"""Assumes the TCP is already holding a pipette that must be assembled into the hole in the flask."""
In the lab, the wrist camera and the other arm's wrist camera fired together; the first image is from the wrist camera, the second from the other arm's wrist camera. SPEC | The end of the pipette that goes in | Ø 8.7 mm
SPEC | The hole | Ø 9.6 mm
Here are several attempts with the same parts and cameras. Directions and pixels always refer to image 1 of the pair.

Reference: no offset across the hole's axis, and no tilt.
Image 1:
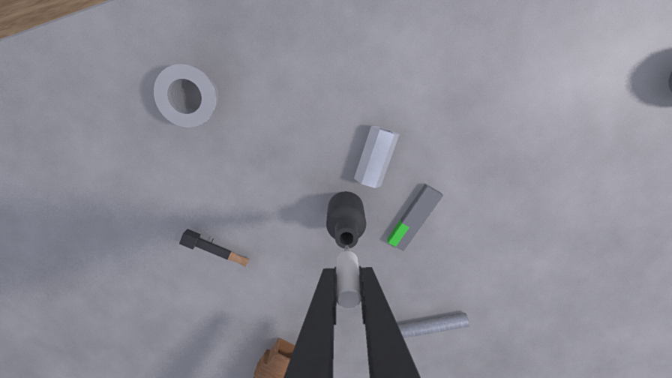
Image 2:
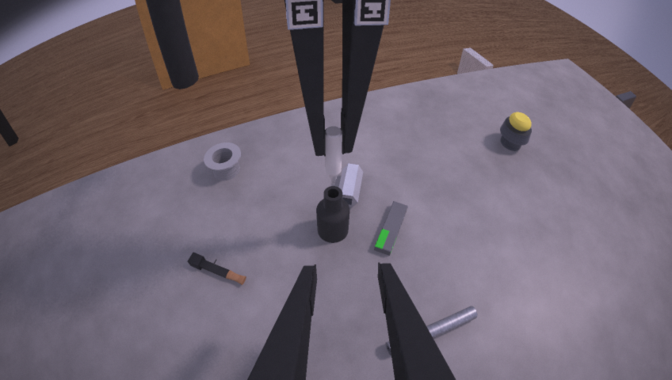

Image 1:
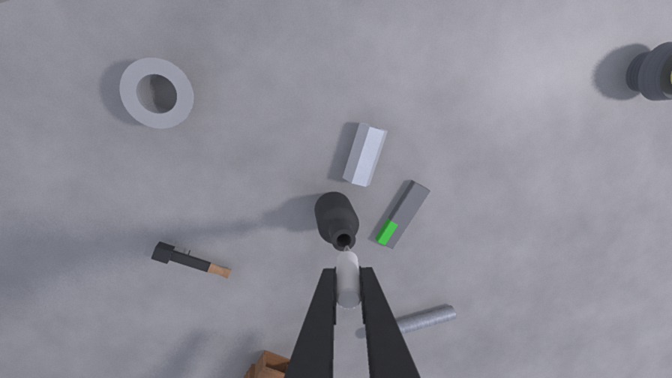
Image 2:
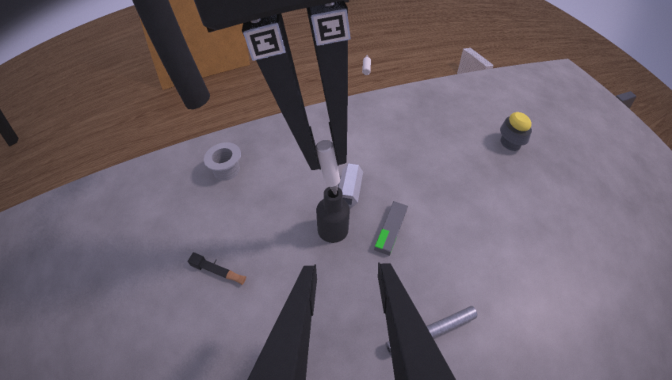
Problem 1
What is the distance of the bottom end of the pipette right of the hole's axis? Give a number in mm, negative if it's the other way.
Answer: 0.5

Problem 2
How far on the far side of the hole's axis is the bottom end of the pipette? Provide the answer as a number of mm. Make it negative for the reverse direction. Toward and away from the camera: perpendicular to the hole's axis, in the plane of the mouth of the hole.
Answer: 3.4
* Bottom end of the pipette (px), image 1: [346, 246]
